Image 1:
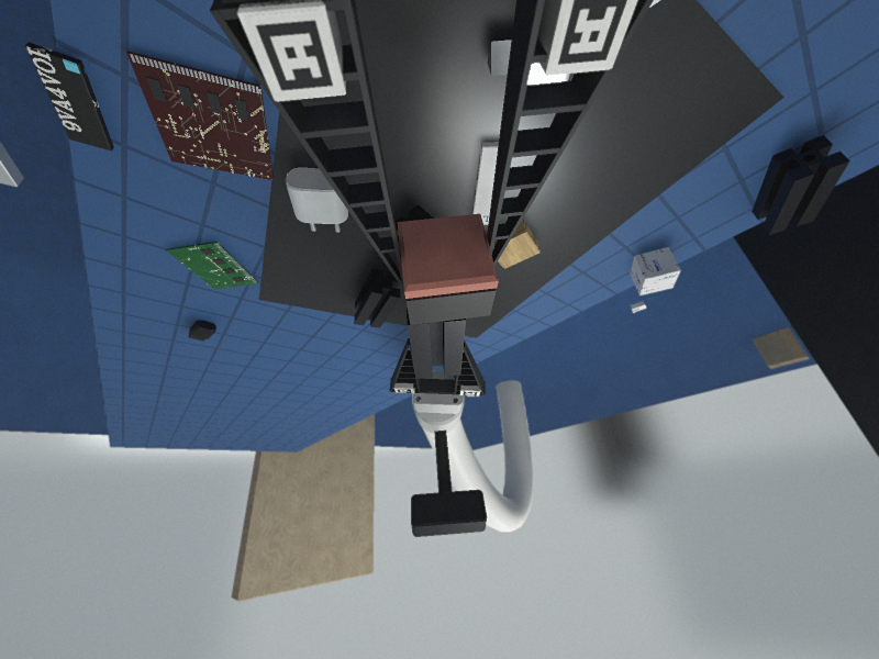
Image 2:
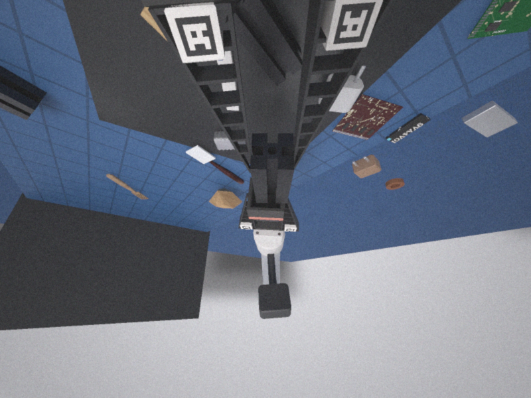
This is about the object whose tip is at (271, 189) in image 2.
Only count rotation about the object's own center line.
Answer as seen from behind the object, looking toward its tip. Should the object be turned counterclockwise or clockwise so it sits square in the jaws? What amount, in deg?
Counterclockwise, 7.9°

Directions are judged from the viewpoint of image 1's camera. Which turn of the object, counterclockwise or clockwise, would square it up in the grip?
Clockwise

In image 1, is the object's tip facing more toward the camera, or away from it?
Toward
